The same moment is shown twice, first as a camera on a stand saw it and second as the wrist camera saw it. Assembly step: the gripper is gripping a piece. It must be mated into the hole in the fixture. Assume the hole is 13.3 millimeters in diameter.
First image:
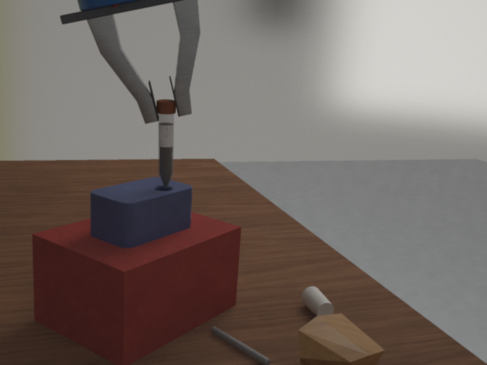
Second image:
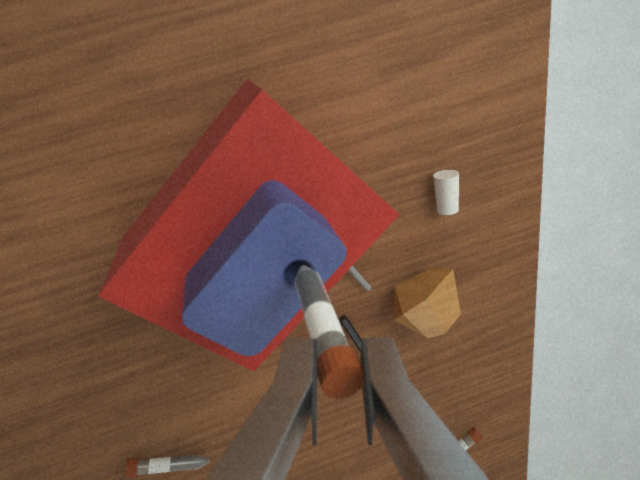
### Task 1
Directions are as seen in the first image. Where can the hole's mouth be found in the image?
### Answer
[163, 188]

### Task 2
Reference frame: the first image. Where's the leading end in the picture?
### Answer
[165, 186]

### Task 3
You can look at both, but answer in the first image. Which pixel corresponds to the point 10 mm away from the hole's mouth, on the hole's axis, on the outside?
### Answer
[163, 175]

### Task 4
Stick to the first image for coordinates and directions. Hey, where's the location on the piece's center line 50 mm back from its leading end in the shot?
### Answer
[166, 123]

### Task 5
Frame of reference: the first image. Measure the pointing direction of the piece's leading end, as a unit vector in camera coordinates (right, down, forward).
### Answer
[-0.04, 0.95, 0.30]

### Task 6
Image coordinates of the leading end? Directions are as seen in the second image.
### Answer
[303, 268]

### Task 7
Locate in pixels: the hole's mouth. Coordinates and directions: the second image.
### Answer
[298, 274]

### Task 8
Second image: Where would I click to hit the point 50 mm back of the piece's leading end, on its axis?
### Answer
[330, 343]

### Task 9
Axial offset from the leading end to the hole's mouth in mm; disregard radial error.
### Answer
0.2 mm

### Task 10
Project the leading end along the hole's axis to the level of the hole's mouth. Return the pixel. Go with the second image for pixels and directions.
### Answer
[302, 267]

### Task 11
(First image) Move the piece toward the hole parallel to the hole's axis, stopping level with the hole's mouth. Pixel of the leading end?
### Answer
[165, 187]

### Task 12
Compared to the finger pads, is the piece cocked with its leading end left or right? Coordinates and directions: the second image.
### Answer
Left

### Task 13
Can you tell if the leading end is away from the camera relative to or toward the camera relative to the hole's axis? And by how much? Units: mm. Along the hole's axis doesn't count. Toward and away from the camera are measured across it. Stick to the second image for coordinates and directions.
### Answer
Toward, 2.4 mm

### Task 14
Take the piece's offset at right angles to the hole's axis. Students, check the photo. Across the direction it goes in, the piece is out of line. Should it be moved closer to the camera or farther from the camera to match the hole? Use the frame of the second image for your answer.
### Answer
Farther

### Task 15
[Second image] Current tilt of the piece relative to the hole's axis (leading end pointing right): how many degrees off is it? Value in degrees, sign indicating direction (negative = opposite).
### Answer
2

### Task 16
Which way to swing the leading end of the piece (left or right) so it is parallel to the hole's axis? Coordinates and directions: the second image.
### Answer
Left

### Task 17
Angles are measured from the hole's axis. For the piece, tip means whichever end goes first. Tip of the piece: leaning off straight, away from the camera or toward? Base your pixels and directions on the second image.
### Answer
Toward

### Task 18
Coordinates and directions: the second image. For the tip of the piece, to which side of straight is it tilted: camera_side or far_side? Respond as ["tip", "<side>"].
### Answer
["tip", "camera_side"]

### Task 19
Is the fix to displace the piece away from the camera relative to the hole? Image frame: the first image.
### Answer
No
